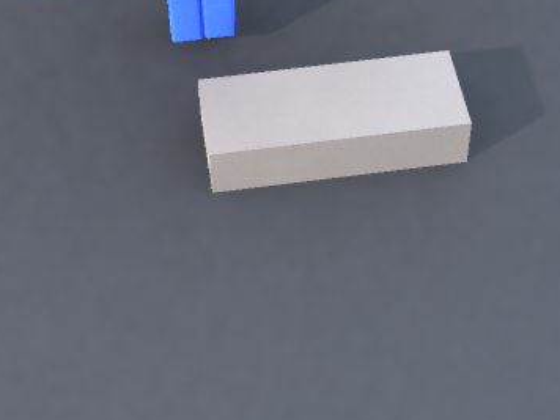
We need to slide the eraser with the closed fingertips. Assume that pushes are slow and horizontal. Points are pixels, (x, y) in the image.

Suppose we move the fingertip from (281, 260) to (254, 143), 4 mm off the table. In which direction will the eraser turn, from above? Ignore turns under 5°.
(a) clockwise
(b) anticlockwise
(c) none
a

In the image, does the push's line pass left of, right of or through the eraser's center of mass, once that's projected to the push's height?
Left of it

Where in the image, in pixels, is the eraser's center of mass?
(332, 120)
